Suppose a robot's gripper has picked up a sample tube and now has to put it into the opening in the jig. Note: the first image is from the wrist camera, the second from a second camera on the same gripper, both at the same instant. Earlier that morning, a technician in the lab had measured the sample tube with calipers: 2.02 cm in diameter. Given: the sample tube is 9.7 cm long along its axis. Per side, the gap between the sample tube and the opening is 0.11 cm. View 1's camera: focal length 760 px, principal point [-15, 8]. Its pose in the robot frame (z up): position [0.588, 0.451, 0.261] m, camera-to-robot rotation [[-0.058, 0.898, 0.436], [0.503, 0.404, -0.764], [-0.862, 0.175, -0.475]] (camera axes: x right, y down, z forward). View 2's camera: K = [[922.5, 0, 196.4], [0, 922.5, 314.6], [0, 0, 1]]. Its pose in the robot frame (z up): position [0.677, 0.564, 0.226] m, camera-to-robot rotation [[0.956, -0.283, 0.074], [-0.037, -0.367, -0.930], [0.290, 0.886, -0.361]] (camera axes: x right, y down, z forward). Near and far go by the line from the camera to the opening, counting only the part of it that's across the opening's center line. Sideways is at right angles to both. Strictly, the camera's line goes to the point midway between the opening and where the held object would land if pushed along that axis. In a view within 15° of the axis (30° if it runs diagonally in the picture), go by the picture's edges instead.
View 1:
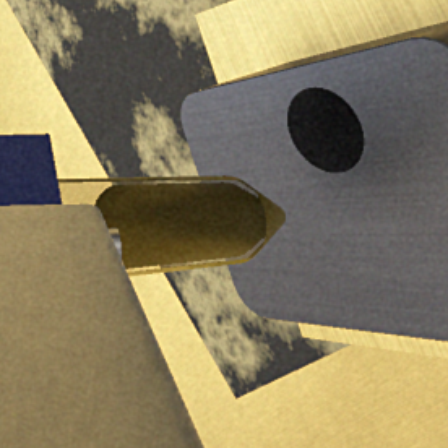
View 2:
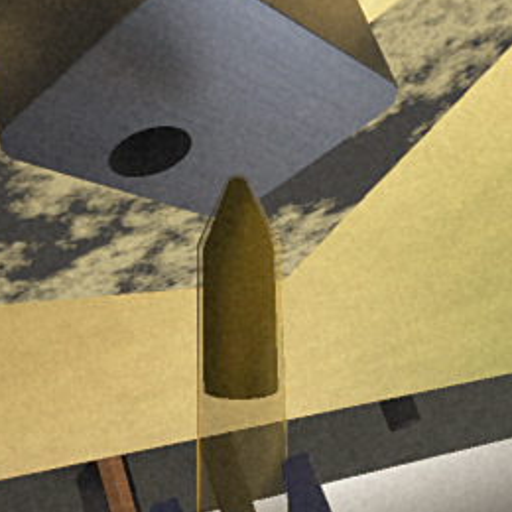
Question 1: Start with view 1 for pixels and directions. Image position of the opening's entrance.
[323, 130]

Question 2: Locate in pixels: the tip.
[277, 216]

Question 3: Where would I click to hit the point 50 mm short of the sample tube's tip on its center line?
[133, 225]

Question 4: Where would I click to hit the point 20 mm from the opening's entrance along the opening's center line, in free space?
[269, 150]

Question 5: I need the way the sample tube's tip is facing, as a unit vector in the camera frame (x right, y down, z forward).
[0.83, 0.11, 0.55]

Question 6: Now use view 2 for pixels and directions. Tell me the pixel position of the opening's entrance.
[150, 152]

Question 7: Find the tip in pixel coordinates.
[237, 178]

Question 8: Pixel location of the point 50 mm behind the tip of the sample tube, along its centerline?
[240, 373]

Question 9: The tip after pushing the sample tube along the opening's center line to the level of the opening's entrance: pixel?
[217, 124]

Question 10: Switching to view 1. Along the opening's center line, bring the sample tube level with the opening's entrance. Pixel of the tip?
[320, 196]

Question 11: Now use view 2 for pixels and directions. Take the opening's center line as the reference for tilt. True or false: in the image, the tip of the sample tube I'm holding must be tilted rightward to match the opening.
False

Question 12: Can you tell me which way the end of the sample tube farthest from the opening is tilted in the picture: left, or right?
Left

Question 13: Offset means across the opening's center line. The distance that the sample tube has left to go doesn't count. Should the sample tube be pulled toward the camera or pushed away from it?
pushed

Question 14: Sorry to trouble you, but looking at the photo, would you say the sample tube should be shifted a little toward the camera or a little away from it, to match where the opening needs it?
away

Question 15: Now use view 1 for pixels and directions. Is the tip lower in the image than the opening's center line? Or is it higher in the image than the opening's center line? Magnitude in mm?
lower, 15 mm

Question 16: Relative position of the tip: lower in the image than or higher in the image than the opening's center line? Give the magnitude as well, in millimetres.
lower, 15 mm

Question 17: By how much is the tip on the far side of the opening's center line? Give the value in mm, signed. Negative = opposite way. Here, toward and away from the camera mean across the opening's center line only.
+12

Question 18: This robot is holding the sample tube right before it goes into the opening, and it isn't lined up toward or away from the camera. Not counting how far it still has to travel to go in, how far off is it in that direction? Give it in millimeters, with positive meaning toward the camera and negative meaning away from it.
-12 mm
